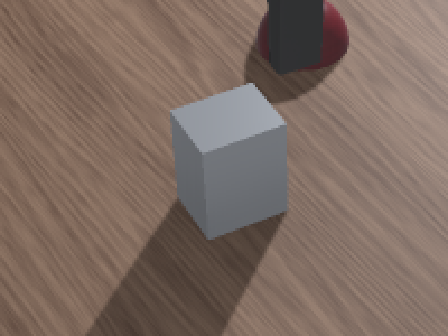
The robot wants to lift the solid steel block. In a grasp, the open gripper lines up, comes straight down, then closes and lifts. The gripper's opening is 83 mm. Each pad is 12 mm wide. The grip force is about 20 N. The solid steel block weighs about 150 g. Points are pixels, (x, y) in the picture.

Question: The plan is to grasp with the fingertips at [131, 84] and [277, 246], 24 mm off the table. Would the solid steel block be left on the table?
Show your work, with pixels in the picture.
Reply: Way in: clear.
The fingers overlap it by 10 mm from their tips.
Width at the pads: 21 mm
Once gripped, the pads press on it head-on.
Weight: about 150 g
Center of mass: [230, 161], 11 mm horizontally from the middle of where it's gripped
The pads can hold that.
Answer: No.
